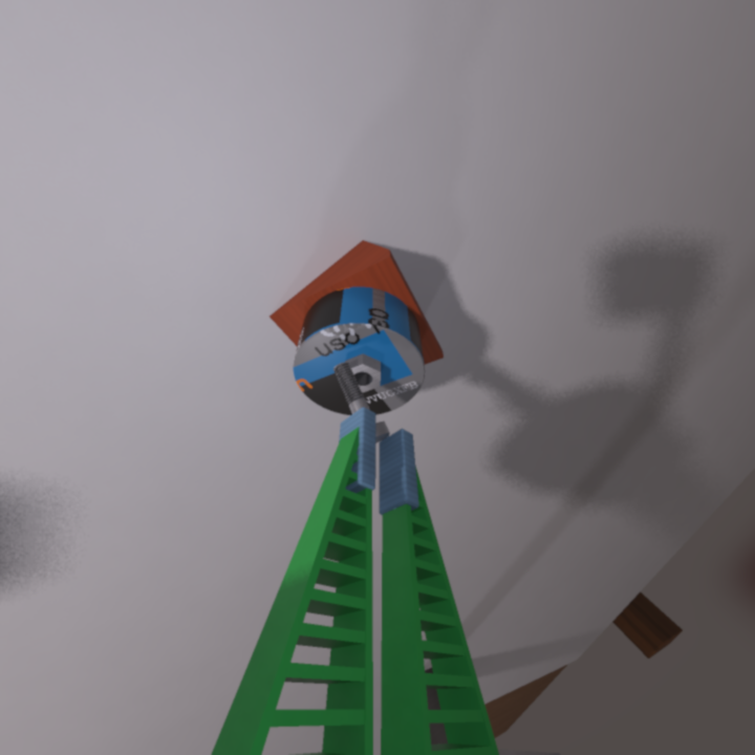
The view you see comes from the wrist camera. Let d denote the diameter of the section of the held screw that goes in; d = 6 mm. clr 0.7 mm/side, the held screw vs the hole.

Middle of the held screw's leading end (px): (341,366)
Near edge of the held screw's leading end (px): (342,362)
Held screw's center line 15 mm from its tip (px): (358,405)
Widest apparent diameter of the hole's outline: 20 px
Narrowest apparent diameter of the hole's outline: 14 px
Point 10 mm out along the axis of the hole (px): (361,400)
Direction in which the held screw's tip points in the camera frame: [-0.41, -0.87, 0.28]
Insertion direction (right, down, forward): [0.00, -0.72, 0.69]
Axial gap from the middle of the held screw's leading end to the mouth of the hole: 1.7 mm
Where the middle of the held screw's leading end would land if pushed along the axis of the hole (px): (341,362)
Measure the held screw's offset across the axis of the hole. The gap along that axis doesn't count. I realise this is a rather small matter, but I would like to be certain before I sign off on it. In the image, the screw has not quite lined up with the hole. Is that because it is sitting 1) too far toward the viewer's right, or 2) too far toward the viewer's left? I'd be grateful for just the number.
2
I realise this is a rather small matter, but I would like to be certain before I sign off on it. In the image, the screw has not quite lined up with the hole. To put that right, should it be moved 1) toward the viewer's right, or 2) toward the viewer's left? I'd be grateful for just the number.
1
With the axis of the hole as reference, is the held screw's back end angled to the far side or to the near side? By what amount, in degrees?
Far side, 24°
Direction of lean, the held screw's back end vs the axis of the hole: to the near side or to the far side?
Far side
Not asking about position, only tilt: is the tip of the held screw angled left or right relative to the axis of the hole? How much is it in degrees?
Left, 27°
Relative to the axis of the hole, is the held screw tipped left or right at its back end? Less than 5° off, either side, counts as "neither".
Right
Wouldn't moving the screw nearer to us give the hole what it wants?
No
